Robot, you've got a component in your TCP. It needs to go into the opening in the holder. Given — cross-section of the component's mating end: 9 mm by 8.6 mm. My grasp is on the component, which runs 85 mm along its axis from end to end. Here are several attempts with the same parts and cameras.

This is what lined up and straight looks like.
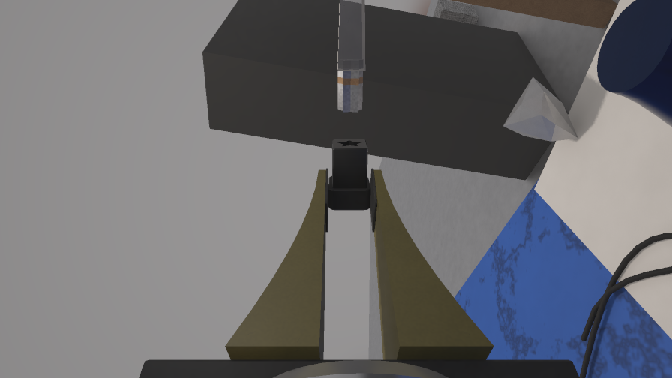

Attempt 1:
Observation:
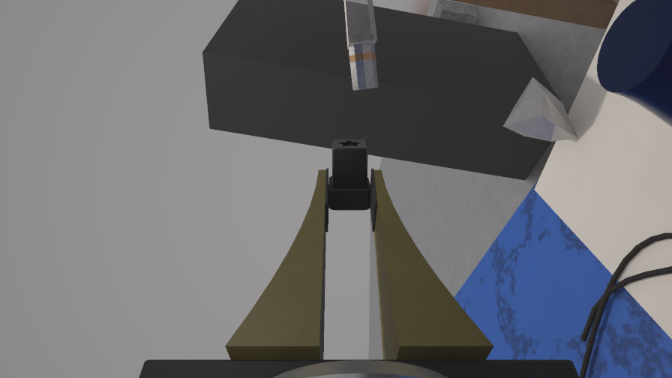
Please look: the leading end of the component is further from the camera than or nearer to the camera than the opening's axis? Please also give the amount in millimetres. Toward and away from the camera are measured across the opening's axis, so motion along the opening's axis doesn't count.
nearer, 3.8 mm

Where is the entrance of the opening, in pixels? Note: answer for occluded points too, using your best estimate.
(349, 143)

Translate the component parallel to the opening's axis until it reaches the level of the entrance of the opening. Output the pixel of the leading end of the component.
(364, 146)

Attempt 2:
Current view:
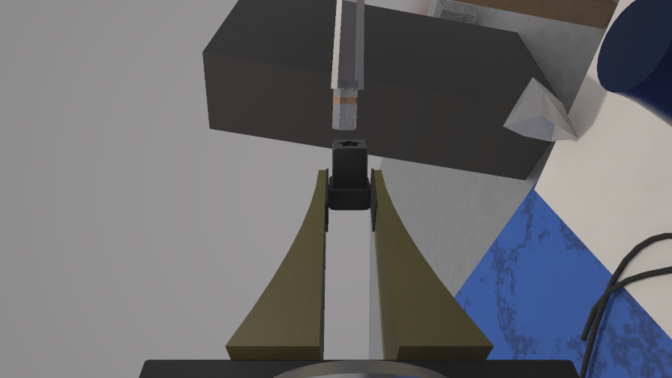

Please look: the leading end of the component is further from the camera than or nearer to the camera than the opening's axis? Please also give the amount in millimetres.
further, 0.1 mm

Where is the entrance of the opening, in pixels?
(349, 143)

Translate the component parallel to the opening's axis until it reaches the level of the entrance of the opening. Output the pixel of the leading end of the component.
(344, 143)

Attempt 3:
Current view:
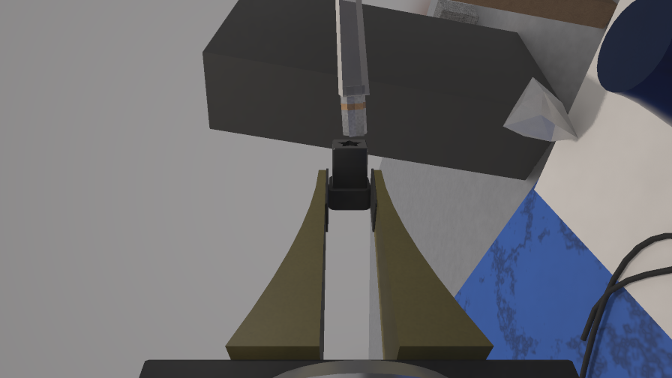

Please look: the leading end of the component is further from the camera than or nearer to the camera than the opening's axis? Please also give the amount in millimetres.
nearer, 1.1 mm

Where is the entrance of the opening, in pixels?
(349, 143)

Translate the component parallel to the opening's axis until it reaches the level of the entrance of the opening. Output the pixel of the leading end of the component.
(355, 144)

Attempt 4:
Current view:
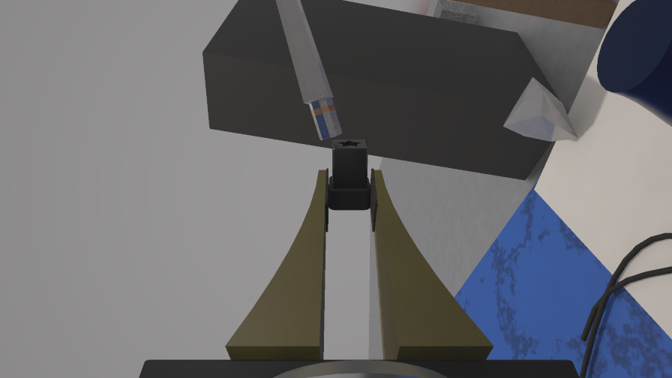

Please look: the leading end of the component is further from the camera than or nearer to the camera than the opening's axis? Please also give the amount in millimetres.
further, 2.6 mm

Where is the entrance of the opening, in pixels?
(349, 143)

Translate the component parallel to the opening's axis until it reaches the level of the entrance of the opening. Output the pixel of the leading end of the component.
(331, 141)

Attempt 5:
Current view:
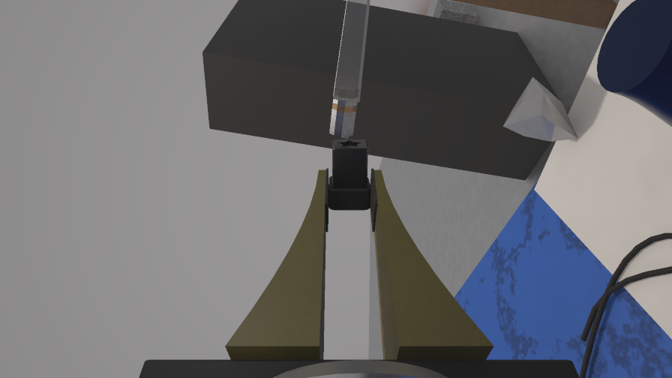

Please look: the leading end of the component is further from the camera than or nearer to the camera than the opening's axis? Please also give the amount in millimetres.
further, 1.4 mm

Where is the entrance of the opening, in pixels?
(349, 143)

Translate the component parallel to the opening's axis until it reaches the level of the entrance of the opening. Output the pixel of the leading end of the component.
(341, 142)

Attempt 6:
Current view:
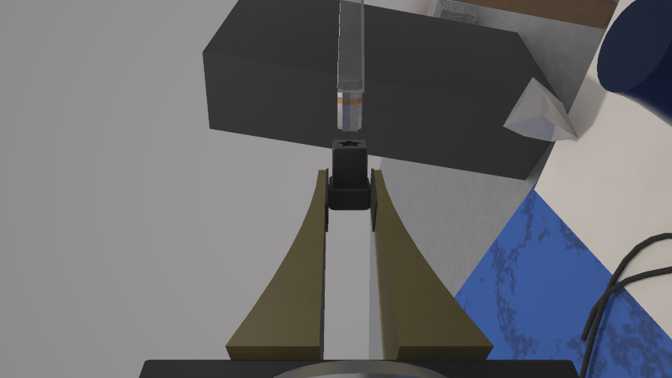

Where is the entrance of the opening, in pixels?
(349, 143)

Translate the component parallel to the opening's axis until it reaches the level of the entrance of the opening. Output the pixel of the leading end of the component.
(349, 143)

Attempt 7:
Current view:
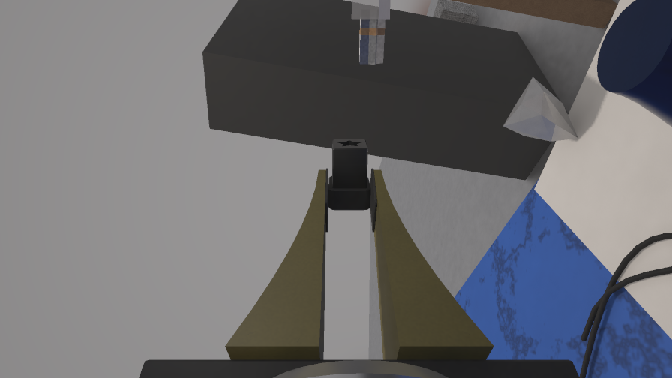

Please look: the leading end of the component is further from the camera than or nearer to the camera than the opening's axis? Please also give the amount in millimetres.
further, 4.3 mm

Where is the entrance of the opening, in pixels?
(349, 143)

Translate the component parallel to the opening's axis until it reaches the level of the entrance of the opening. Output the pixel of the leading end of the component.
(367, 141)
